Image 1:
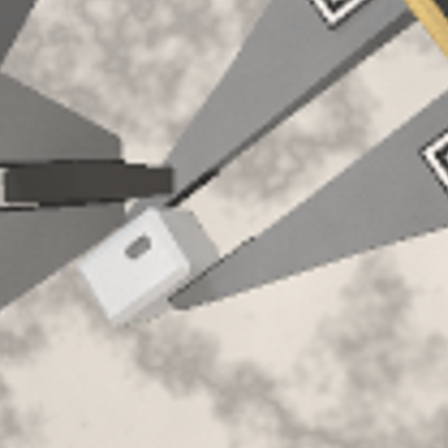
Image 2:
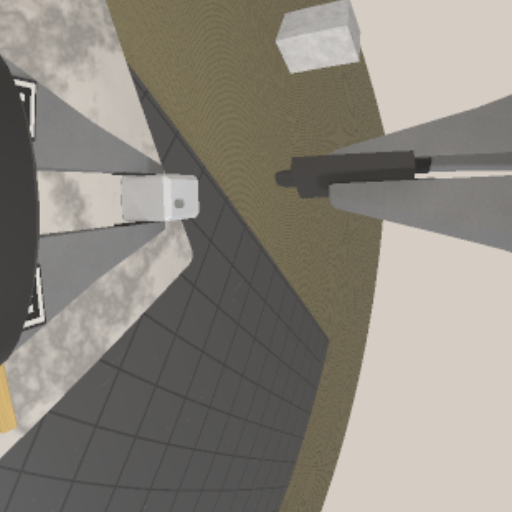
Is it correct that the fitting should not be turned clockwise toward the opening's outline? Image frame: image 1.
Yes

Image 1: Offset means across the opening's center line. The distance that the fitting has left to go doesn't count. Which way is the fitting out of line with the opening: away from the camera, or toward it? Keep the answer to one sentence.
It is out of line toward the camera.

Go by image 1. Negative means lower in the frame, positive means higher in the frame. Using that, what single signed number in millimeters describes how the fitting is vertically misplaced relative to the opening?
+12 mm

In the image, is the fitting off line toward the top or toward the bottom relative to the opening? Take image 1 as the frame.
Toward the top

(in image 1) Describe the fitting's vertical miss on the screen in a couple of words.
Too far up
